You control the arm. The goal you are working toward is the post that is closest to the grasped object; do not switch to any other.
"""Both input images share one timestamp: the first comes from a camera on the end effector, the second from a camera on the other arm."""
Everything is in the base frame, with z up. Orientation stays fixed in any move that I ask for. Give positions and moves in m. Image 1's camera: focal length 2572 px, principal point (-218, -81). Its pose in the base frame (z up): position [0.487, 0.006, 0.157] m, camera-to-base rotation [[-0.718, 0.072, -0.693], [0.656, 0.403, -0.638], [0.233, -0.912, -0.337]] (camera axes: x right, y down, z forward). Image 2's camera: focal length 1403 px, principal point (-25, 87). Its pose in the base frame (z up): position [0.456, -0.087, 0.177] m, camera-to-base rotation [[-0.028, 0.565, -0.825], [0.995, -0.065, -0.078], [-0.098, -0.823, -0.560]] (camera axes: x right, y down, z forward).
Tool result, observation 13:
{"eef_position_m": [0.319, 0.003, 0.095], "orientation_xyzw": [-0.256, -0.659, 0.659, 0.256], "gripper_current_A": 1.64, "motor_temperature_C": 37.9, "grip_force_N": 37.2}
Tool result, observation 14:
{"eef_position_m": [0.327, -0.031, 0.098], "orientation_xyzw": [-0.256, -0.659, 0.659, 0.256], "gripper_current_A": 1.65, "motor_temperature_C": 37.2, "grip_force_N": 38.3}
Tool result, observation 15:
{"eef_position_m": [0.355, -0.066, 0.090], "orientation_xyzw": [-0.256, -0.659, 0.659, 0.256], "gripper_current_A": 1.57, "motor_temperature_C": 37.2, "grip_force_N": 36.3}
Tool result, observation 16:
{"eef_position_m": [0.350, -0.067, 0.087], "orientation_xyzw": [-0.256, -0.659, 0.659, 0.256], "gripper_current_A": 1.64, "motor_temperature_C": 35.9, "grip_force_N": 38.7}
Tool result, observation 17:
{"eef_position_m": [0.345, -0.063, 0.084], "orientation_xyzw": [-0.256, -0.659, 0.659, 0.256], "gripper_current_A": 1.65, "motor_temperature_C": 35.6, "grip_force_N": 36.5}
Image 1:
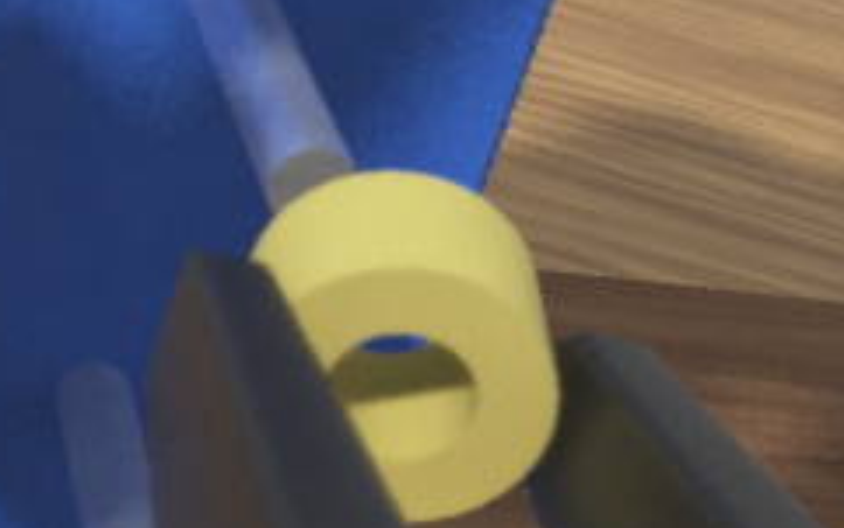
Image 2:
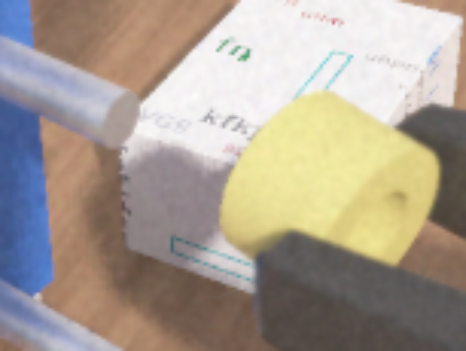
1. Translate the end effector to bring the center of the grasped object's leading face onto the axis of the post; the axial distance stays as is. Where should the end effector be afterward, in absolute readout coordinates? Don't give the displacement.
[0.345, -0.063, 0.081]

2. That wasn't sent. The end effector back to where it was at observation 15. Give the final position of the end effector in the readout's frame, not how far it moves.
[0.355, -0.066, 0.090]
